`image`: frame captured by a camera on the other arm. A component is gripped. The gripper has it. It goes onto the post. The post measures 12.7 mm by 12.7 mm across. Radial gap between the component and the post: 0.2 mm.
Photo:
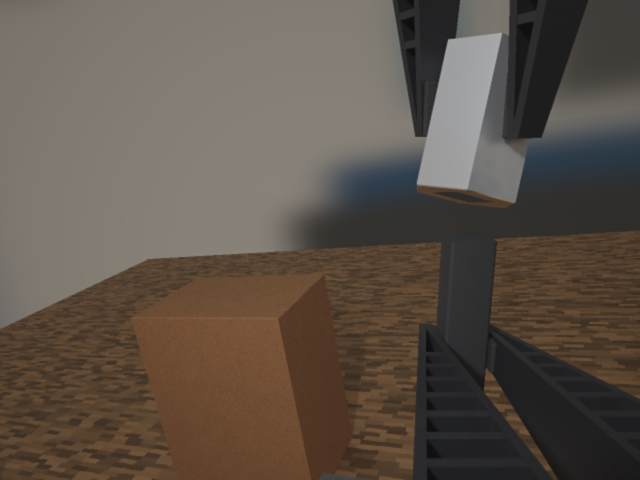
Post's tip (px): (468, 236)
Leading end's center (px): (462, 197)
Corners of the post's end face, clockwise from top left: (441, 231), (483, 232), (498, 241), (451, 241)
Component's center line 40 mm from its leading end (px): (493, 57)
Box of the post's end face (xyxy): [441, 231, 498, 241]
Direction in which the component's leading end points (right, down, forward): [-0.21, 0.98, 0.03]
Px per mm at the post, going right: 3.6
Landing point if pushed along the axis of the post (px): (459, 236)
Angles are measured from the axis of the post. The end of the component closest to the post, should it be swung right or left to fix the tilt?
It should be swung right.
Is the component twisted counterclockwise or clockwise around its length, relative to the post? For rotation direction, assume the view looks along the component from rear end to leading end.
Counterclockwise
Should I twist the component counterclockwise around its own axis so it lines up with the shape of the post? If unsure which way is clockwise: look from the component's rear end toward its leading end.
No
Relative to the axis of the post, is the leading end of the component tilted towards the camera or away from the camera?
Towards
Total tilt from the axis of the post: 17°
